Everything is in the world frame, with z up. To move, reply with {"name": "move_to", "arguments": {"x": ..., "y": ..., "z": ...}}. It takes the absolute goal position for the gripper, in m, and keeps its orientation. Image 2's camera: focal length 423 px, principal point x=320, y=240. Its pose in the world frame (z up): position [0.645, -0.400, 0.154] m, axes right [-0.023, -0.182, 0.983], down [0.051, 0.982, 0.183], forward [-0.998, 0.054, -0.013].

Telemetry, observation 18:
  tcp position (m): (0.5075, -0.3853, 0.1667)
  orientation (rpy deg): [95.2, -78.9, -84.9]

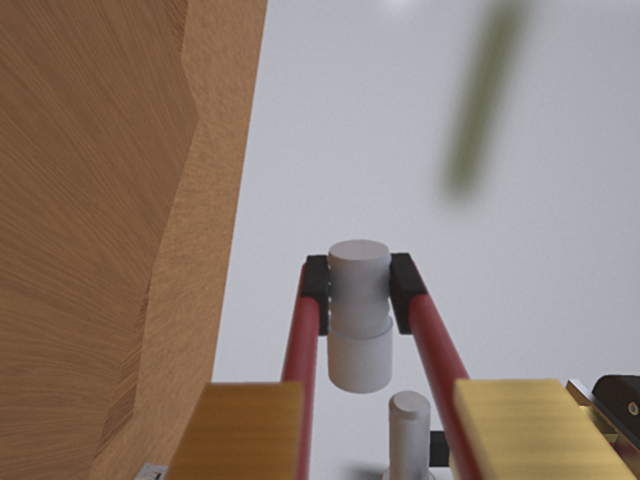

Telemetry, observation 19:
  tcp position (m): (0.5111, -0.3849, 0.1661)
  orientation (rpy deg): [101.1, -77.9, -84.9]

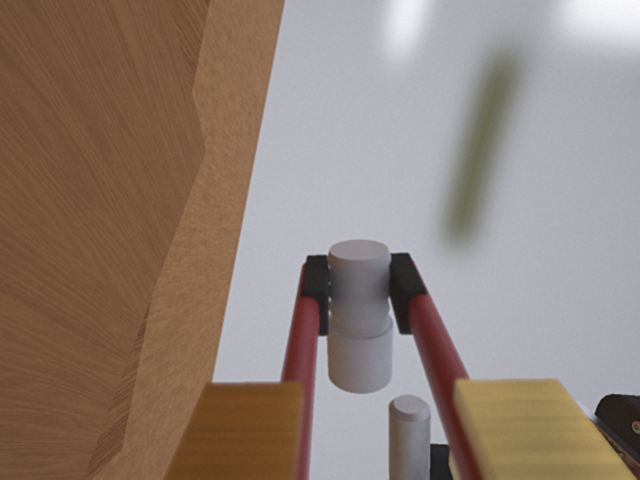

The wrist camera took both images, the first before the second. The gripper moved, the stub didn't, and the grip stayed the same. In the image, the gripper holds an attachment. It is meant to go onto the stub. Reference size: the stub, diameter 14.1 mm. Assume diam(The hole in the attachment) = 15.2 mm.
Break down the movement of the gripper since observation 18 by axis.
(0.0036, 0.0004, -0.0006)
